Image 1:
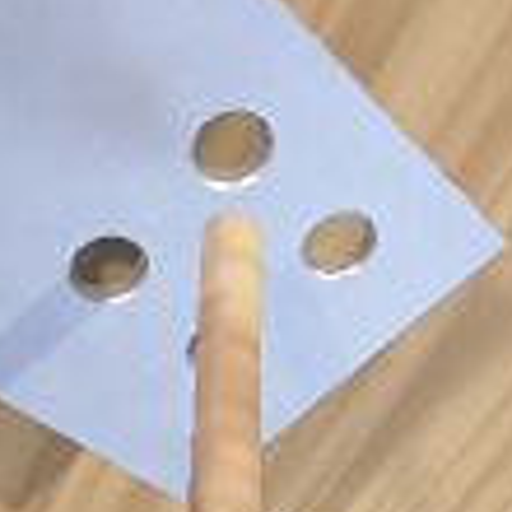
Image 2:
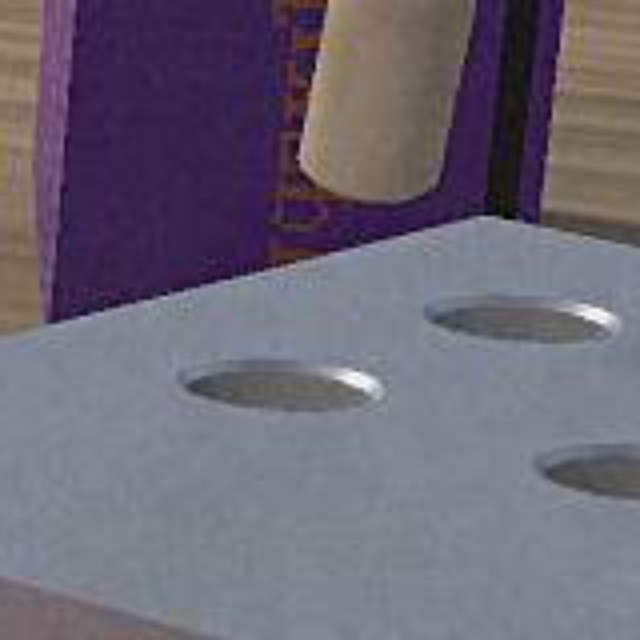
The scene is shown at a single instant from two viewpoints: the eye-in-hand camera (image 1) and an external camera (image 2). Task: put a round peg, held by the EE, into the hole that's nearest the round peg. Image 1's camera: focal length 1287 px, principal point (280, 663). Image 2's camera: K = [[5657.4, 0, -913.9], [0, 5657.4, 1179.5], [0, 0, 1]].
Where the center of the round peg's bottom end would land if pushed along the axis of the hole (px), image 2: (344, 400)
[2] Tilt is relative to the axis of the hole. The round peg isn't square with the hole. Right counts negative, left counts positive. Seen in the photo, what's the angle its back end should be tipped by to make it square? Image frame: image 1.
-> -15.1°
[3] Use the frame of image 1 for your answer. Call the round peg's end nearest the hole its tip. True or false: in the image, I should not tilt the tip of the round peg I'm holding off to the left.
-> False
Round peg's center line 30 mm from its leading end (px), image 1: (225, 465)
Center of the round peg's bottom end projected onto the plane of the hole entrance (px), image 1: (208, 174)
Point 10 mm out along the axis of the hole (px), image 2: (302, 155)
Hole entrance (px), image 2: (280, 384)
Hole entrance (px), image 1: (232, 151)
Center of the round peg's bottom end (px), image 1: (232, 233)
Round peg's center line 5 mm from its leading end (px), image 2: (389, 65)
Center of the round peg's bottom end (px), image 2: (367, 172)
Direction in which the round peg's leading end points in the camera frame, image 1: [0.00, -0.83, 0.55]
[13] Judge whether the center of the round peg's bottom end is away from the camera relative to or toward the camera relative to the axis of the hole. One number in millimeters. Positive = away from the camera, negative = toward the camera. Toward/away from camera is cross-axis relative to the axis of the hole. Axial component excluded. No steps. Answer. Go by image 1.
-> 1
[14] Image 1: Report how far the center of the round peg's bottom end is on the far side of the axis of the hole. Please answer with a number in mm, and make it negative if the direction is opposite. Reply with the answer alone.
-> 1
